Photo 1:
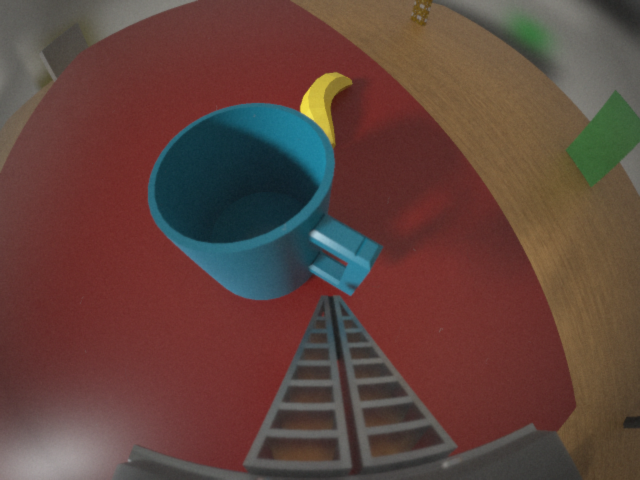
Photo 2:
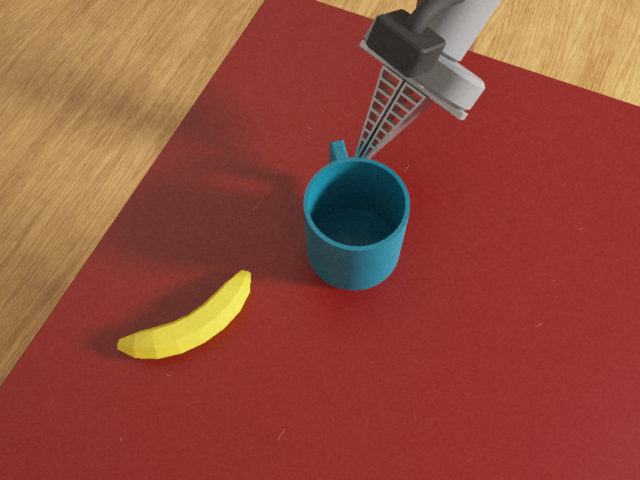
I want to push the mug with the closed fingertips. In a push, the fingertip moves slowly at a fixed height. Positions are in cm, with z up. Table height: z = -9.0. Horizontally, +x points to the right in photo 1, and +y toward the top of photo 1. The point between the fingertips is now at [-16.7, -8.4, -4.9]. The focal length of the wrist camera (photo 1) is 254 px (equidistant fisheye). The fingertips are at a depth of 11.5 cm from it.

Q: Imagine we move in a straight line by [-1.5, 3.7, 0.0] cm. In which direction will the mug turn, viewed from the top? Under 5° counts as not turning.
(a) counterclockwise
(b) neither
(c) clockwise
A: a
